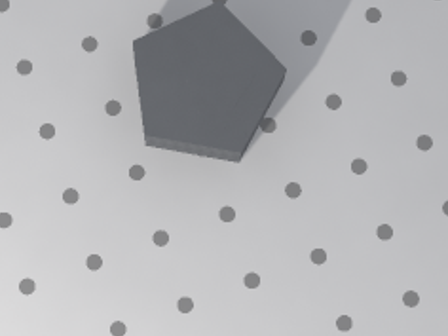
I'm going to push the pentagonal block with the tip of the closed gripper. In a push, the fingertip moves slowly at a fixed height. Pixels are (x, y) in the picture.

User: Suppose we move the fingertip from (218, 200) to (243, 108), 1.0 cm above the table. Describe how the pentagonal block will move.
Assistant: It slides, and turns counterclockwise by about 20° (seen from above).
